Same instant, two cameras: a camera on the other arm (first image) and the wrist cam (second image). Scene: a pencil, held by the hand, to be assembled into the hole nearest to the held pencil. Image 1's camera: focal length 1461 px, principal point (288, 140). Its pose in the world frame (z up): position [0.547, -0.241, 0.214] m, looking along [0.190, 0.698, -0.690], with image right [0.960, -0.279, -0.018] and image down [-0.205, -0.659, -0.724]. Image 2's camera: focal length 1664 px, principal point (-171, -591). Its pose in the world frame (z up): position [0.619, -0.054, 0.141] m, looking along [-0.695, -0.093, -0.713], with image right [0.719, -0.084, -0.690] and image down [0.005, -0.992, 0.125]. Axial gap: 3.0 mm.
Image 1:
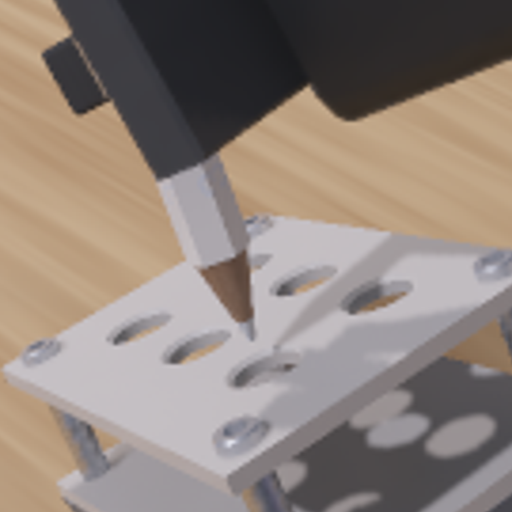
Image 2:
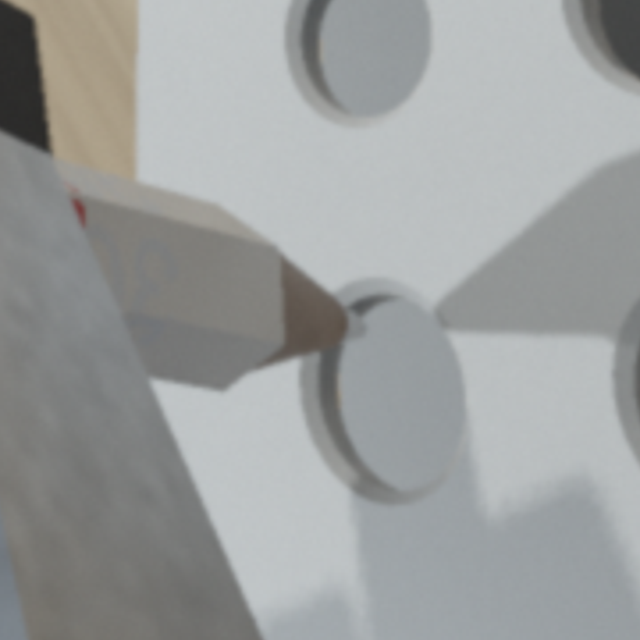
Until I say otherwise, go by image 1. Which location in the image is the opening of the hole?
(265, 365)
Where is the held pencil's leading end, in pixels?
(252, 340)
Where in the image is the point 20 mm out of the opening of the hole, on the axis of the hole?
(208, 234)
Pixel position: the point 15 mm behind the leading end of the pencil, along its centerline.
(215, 240)
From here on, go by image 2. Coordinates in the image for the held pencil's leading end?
(360, 328)
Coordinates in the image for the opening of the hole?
(381, 387)
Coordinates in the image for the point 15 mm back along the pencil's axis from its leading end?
(200, 290)
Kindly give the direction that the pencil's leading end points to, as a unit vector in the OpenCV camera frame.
[0.74, 0.42, 0.52]
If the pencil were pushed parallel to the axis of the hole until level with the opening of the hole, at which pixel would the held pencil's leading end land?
(391, 336)
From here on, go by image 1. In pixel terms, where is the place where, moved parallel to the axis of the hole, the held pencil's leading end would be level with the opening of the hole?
(260, 359)
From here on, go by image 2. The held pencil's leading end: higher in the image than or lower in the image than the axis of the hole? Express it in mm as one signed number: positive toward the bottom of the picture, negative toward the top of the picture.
-2.8
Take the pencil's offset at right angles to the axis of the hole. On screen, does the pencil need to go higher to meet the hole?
No
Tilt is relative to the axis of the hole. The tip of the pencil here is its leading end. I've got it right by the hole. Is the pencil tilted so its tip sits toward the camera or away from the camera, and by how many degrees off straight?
Tip away from the camera, 2°
